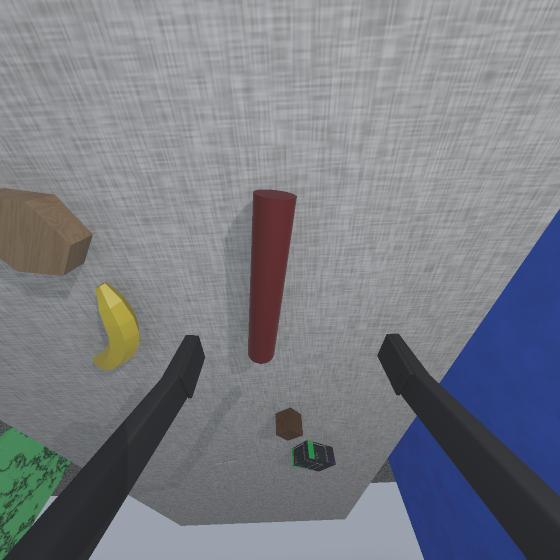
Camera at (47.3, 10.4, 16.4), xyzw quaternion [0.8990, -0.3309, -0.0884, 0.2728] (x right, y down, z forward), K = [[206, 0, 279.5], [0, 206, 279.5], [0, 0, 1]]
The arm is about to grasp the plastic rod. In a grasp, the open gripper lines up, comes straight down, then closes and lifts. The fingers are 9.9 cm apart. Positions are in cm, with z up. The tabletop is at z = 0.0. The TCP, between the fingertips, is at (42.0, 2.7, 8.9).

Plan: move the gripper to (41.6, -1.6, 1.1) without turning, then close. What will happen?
A finger hits the plastic rod on the way in.

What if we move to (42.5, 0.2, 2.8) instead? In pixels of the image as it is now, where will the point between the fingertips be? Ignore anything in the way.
(310, 298)

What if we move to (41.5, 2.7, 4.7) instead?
(283, 301)

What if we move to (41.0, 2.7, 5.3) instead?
(278, 310)

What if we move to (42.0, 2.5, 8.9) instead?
(295, 347)

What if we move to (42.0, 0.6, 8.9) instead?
(314, 363)

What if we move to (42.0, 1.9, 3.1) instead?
(293, 290)

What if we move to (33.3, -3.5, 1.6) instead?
(261, 353)

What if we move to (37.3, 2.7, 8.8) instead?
(234, 376)
